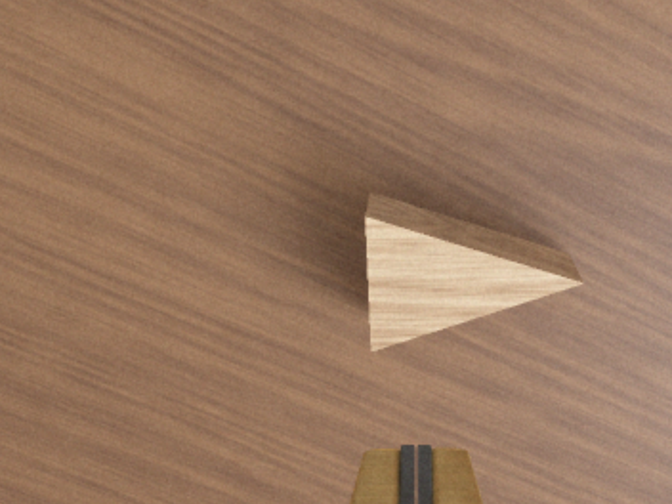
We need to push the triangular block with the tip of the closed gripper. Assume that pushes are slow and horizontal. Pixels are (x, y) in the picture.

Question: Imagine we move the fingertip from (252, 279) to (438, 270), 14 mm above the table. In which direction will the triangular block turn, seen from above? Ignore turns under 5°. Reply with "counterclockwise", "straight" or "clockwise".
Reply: straight
